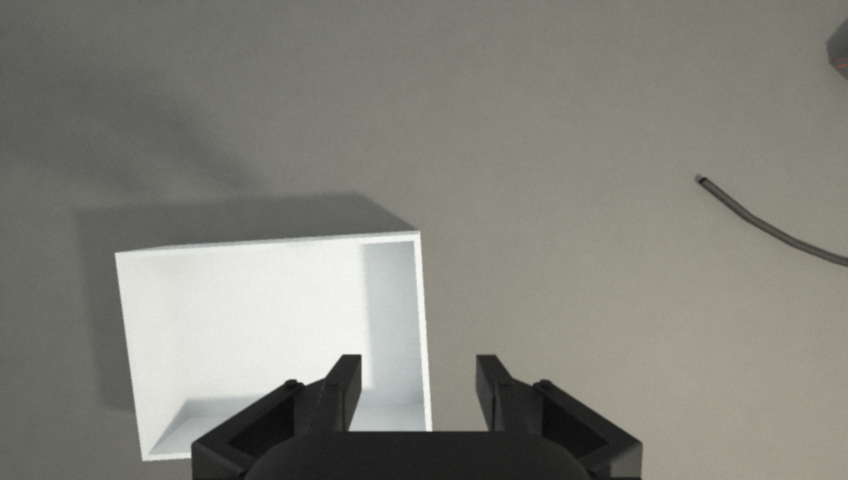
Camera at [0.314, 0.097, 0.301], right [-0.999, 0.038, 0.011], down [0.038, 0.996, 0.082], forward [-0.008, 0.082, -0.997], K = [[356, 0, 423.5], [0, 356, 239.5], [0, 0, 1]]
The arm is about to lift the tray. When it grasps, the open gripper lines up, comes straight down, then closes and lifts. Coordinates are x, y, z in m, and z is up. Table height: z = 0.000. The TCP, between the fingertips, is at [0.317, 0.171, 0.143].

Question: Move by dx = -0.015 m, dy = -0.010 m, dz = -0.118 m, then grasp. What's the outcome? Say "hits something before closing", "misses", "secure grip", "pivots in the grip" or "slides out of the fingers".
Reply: secure grip

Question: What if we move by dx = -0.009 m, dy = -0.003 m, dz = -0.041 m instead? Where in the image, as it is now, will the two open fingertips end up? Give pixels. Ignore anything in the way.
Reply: [389, 335] and [480, 335]

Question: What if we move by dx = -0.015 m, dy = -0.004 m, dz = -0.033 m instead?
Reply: [399, 337] and [493, 337]

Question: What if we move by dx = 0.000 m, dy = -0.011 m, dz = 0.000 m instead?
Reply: [360, 348] and [475, 349]

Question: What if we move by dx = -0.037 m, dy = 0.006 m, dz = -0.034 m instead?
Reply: [438, 353] and [532, 353]

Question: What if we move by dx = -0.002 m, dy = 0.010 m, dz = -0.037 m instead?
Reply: [377, 360] and [470, 360]

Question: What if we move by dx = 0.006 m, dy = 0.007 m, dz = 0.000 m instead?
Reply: [350, 386] and [463, 387]

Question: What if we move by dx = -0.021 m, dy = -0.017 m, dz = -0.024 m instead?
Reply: [408, 318] and [508, 319]
